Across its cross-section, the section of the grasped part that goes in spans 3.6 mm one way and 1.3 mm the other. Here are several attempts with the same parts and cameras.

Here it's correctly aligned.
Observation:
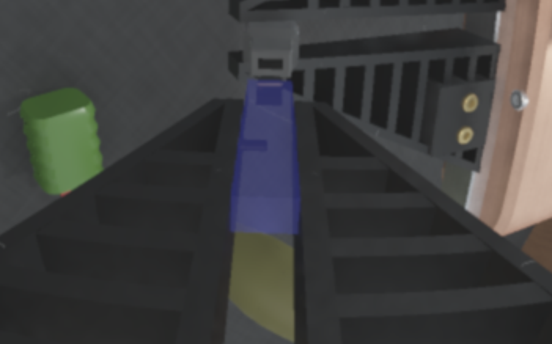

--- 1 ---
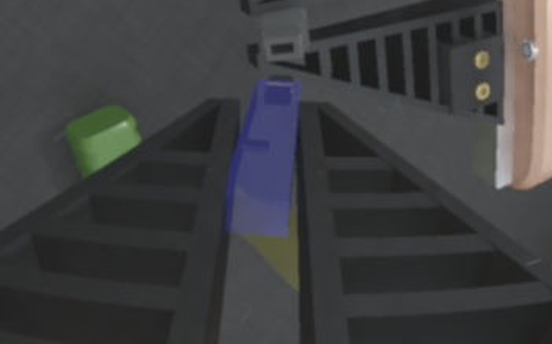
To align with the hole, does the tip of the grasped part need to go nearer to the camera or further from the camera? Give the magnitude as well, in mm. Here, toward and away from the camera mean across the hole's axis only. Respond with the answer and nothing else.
further, 0.1 mm

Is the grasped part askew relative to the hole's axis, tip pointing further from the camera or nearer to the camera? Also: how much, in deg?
0 degrees

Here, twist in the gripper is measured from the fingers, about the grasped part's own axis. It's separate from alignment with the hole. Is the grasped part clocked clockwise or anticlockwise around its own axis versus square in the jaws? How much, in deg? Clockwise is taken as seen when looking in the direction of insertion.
0 degrees

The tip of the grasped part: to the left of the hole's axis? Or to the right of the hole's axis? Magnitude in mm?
0.0 mm

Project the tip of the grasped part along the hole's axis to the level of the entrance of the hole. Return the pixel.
(282, 47)
